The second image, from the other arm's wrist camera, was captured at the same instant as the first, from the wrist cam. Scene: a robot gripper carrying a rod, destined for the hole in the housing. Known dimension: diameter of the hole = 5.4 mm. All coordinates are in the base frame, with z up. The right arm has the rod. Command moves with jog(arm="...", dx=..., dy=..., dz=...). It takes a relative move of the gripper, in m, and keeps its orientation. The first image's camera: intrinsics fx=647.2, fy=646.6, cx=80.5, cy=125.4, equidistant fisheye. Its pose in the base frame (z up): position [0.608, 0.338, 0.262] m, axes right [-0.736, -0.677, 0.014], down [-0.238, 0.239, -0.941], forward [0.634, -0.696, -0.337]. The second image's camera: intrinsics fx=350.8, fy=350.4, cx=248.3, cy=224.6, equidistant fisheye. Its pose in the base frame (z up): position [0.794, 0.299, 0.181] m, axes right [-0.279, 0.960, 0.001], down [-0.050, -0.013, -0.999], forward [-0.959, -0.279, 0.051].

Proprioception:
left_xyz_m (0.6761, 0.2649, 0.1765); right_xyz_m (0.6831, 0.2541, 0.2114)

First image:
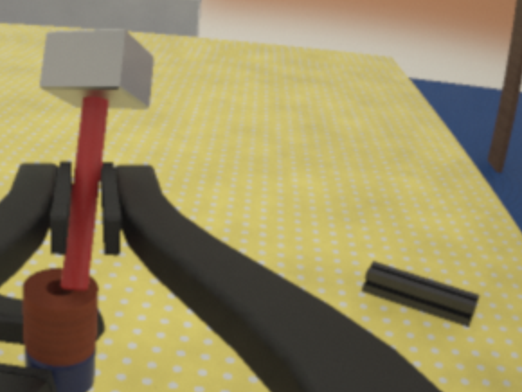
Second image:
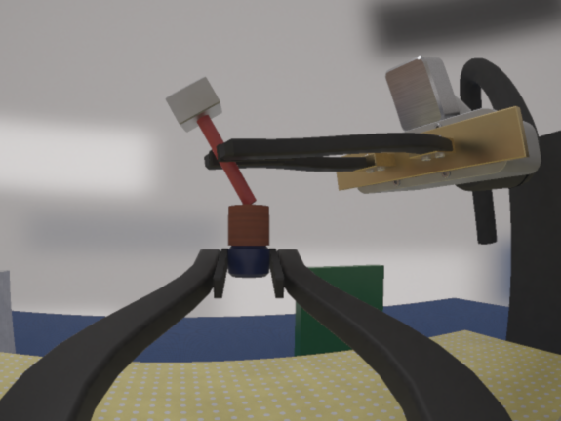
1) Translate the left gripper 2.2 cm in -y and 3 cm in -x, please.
jog(arm="left", dx=-0.0300, dy=-0.0220, dz=0.0000)
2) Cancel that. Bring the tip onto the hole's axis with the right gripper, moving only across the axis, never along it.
jog(arm="right", dx=0.0033, dy=0.0002, dz=0.0000)
